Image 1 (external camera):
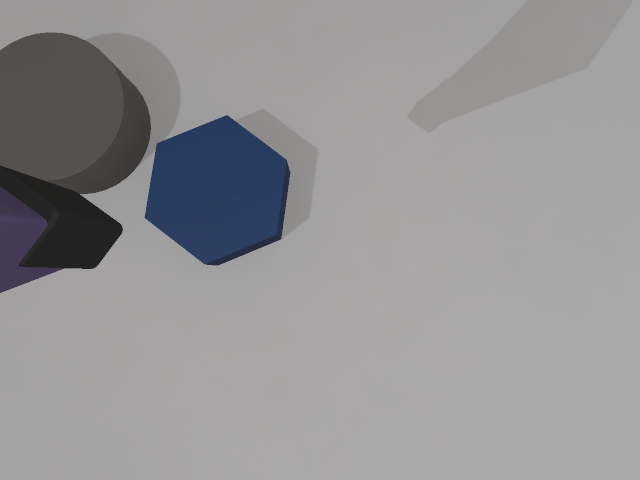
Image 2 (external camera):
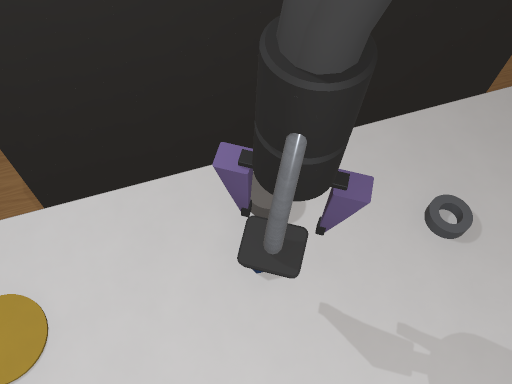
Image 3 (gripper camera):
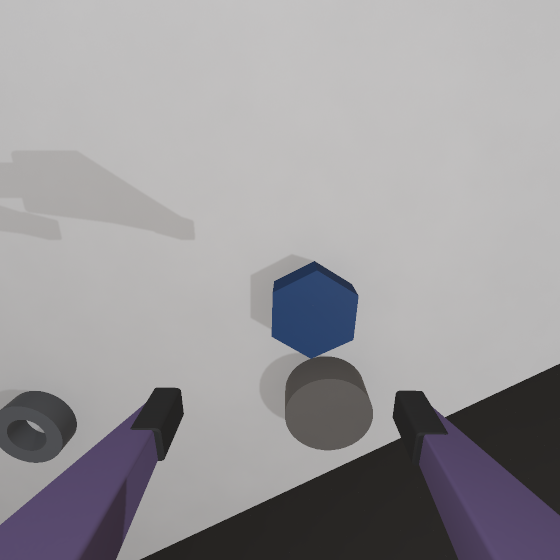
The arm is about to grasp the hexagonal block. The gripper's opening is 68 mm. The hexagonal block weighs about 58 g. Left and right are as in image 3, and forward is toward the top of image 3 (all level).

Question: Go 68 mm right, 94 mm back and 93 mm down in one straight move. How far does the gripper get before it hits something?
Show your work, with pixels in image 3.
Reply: Path of the gripper's tip: [287, 403] to [385, 425]
Height above the table: 136 mm to 42 mm
Nothing is in the way.
Answer: All the way
